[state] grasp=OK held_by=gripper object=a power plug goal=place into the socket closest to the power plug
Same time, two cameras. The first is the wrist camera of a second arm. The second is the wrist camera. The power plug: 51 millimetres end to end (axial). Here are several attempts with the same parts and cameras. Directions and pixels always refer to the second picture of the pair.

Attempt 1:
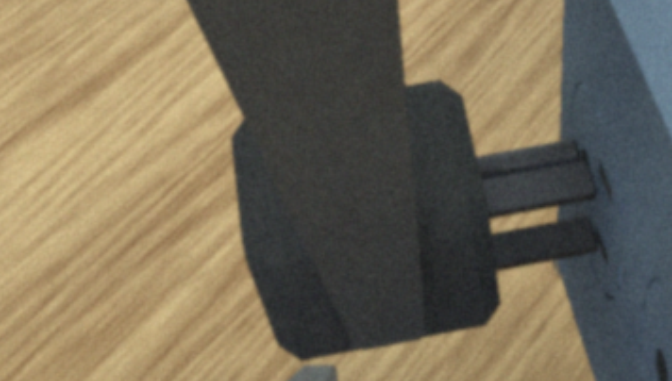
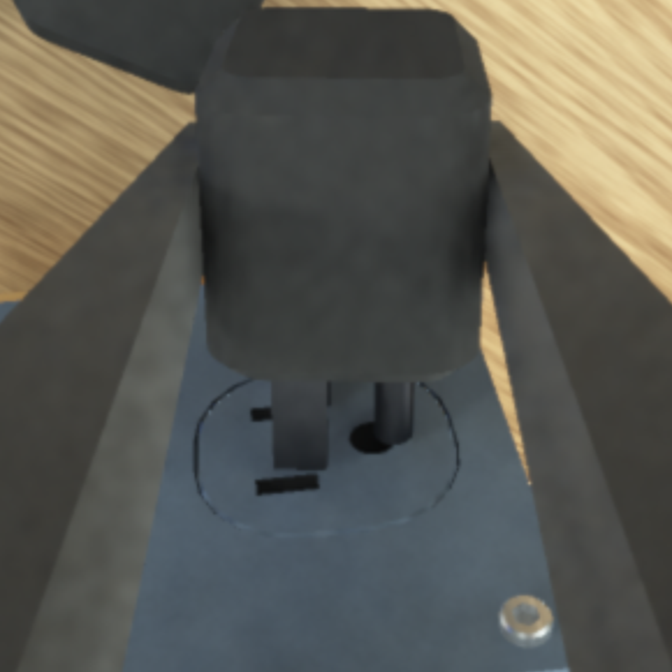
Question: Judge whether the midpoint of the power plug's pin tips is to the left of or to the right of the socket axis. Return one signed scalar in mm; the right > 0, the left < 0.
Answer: 2.5
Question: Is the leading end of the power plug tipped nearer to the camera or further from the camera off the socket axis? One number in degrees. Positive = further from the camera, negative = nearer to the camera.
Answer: -6
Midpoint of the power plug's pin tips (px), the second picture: (345, 435)
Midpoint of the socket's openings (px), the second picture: (325, 442)
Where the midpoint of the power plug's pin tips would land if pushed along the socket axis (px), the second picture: (345, 440)

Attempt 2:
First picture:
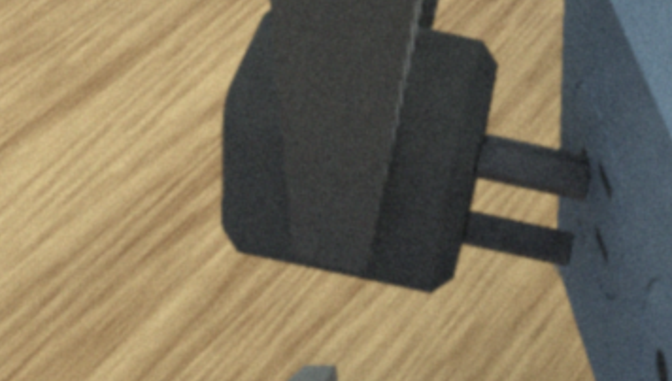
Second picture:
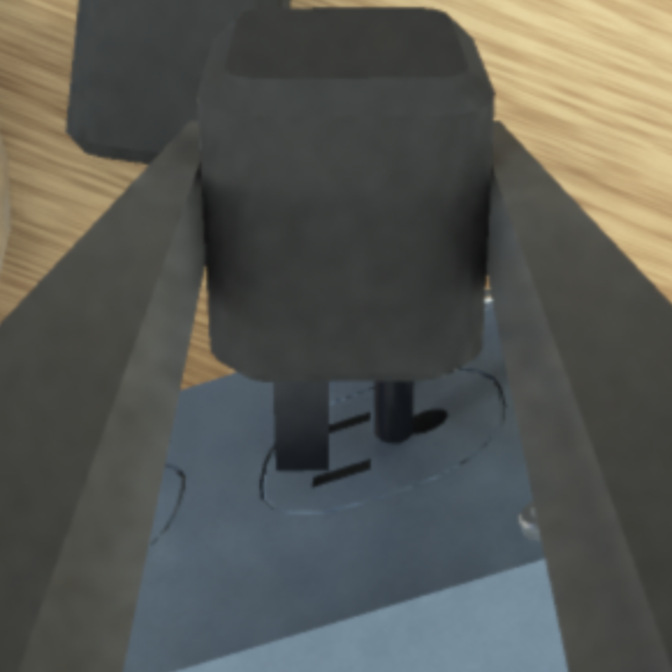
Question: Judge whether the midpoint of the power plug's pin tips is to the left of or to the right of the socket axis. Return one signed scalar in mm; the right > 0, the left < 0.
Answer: -4.1
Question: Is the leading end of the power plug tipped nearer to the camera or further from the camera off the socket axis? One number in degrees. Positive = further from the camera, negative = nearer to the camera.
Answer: 13
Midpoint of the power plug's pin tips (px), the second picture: (345, 435)
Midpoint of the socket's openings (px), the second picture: (381, 435)
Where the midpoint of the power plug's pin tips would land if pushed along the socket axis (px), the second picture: (353, 455)

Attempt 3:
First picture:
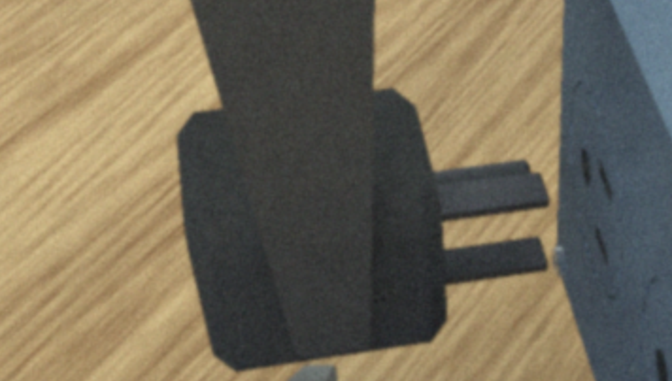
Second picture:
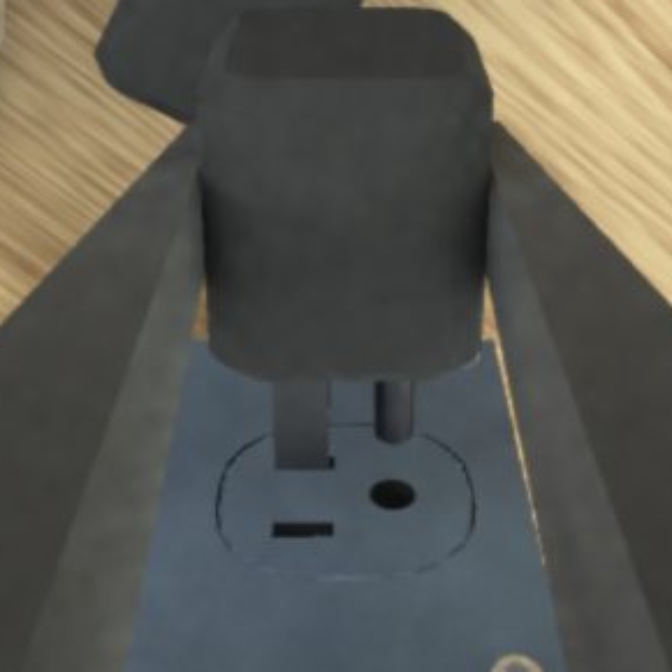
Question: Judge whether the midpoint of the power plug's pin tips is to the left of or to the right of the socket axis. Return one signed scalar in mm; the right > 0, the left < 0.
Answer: 0.0
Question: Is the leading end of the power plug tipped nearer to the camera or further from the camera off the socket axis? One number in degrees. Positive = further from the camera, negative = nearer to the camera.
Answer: 0
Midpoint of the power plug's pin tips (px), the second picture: (345, 435)
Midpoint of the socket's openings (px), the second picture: (345, 494)
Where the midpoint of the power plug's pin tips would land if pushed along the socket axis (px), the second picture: (345, 494)
